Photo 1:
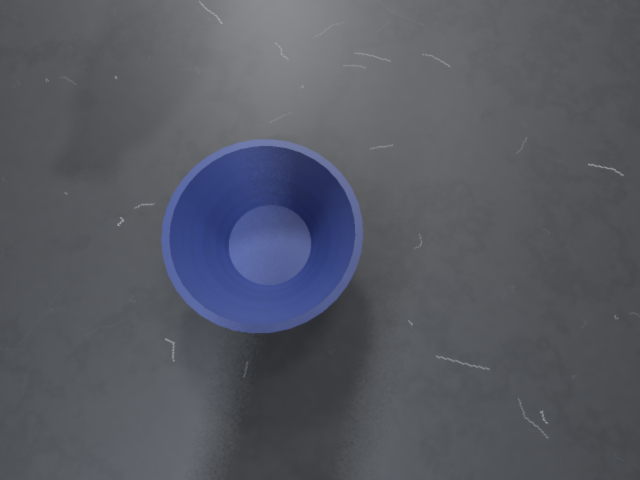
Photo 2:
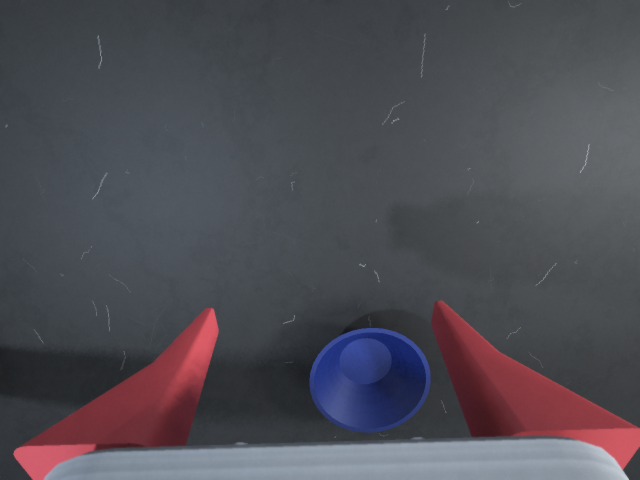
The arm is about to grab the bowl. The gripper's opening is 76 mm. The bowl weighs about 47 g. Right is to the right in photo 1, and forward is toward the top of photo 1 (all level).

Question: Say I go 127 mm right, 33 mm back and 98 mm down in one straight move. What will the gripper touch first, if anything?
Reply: Nothing
